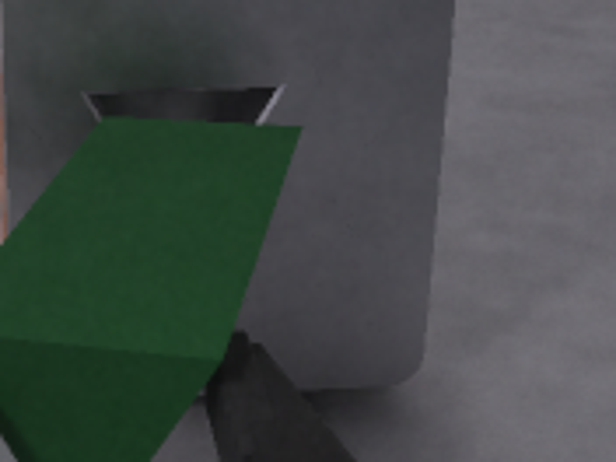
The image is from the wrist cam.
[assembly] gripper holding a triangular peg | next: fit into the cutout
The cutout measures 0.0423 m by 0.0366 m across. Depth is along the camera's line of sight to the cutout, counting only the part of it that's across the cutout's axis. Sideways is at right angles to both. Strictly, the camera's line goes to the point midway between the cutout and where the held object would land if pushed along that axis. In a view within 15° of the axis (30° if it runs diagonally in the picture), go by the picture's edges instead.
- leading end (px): (200, 175)
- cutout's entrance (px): (182, 145)
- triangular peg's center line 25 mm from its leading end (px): (177, 219)
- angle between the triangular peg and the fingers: 17°
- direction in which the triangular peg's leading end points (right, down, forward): [0.30, -0.37, 0.88]
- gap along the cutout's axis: 16 mm
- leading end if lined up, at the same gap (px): (194, 167)
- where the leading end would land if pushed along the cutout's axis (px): (188, 153)

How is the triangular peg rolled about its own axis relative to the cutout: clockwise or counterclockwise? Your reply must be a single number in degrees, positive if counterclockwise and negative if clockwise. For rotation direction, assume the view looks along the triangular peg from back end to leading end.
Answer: 1

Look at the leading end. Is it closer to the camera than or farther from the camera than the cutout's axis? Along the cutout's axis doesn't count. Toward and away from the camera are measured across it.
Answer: farther

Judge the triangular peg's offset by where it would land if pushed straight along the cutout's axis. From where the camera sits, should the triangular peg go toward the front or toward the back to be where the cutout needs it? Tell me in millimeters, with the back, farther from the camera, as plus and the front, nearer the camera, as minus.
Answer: -2 mm
